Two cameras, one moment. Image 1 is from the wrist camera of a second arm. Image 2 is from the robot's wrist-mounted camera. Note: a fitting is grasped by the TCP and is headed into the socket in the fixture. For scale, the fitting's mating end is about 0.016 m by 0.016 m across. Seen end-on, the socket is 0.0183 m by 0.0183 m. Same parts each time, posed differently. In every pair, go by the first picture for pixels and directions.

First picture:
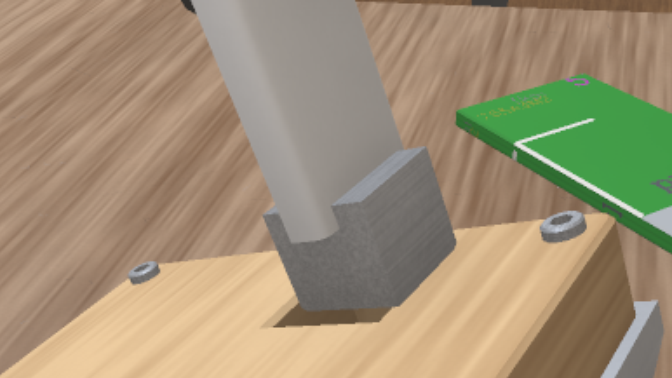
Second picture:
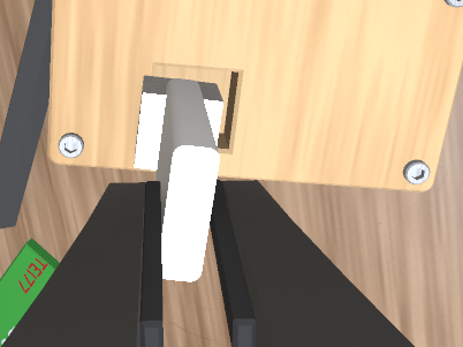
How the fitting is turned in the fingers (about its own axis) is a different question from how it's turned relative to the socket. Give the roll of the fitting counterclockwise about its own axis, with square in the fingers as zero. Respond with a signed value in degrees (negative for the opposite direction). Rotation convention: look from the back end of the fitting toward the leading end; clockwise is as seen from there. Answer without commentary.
-8
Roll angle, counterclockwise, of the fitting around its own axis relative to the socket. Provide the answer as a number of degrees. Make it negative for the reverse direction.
-2
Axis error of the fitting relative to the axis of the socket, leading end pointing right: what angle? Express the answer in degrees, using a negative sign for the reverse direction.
0
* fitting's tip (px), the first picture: [380, 280]

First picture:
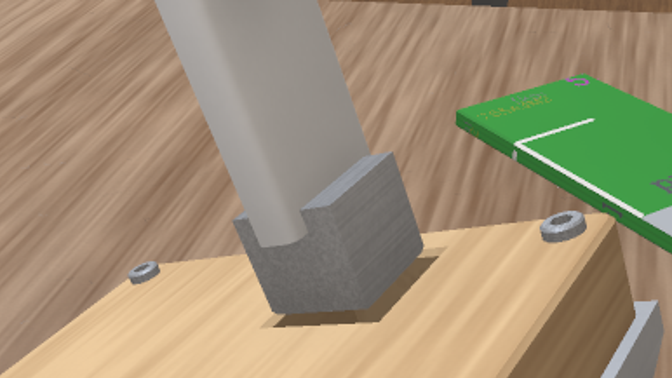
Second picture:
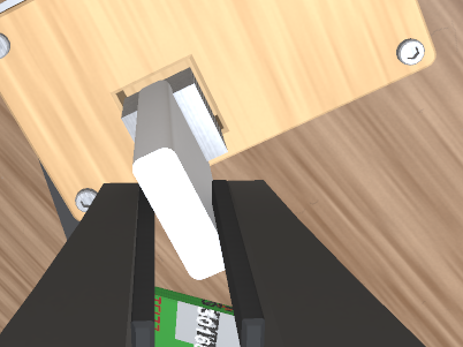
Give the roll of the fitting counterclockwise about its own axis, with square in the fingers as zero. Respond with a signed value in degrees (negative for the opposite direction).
+25
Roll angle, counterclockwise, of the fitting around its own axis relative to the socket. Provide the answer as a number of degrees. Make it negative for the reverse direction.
0
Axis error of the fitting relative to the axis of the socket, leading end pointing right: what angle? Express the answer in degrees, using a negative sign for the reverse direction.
0
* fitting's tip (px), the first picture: [350, 283]

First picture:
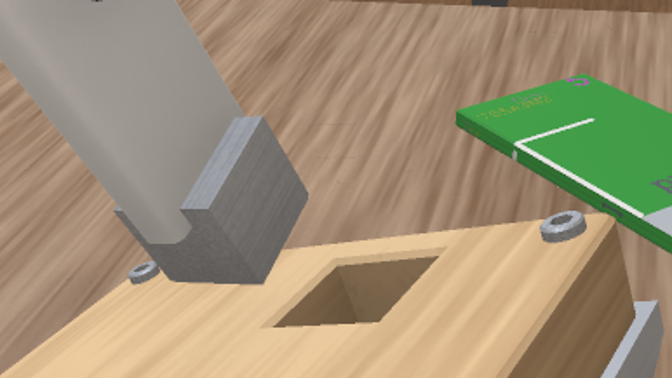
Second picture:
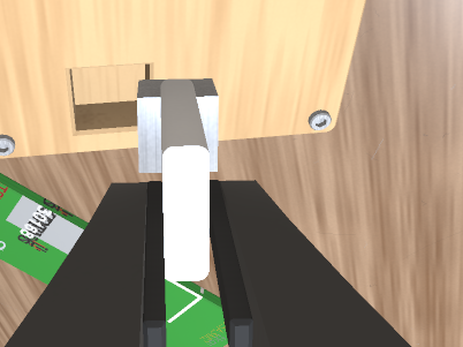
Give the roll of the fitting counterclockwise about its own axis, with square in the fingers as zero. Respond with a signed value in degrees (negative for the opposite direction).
0
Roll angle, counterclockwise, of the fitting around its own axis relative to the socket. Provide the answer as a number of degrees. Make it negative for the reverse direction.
0
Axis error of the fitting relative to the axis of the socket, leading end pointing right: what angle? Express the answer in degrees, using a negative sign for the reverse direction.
+9
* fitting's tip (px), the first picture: [241, 241]

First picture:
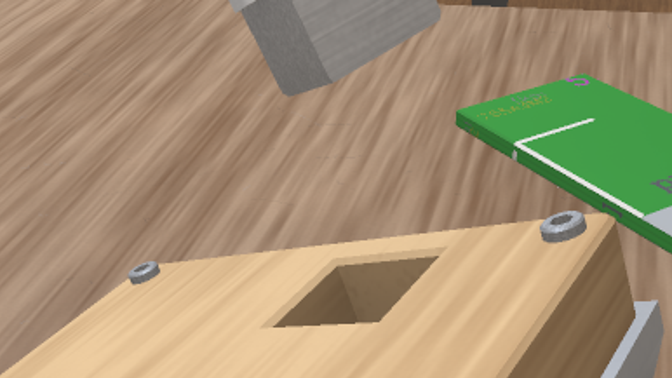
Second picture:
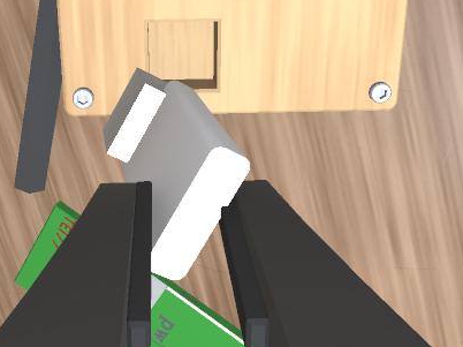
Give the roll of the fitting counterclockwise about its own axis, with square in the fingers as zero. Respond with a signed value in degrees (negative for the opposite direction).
-30
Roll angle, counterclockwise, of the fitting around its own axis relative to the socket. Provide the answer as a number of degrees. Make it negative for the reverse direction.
-30
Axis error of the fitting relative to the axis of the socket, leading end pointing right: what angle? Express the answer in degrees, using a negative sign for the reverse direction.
+7
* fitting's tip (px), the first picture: [360, 60]
